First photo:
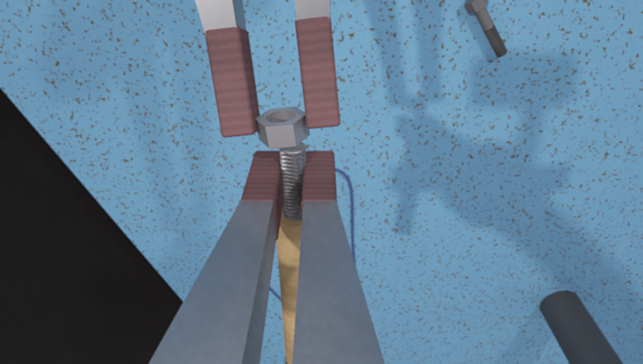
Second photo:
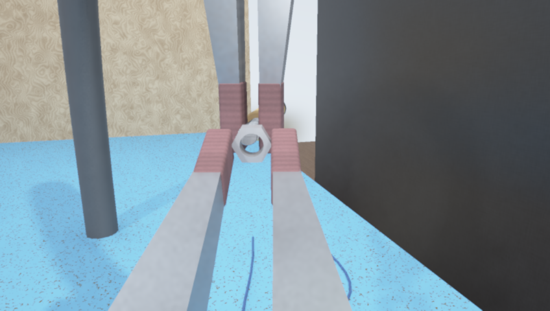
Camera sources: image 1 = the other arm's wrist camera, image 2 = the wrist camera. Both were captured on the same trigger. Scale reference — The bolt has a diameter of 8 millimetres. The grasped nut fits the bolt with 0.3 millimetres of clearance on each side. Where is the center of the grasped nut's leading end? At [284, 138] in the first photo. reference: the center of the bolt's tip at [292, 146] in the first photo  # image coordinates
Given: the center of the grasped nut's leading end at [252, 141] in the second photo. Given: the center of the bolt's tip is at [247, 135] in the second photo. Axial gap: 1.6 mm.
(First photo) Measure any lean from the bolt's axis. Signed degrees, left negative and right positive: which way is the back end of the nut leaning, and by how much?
-6°
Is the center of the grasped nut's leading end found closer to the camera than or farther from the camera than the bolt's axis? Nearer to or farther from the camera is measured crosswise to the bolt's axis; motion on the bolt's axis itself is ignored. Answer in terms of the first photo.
Farther
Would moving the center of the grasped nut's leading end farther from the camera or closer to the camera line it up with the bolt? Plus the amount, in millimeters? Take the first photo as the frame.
Closer, 2 mm
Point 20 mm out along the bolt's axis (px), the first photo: [289, 77]
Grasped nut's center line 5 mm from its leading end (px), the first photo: [281, 122]
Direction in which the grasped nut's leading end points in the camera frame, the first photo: [0.11, 0.84, 0.52]
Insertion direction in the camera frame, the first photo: [0.00, 0.83, 0.55]
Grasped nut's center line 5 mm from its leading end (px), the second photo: [251, 144]
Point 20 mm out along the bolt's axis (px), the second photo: [236, 146]
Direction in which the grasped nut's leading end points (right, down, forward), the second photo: [0.00, -0.26, 0.97]
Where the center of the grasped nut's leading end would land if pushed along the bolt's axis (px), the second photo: [253, 140]
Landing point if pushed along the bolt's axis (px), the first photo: [284, 143]
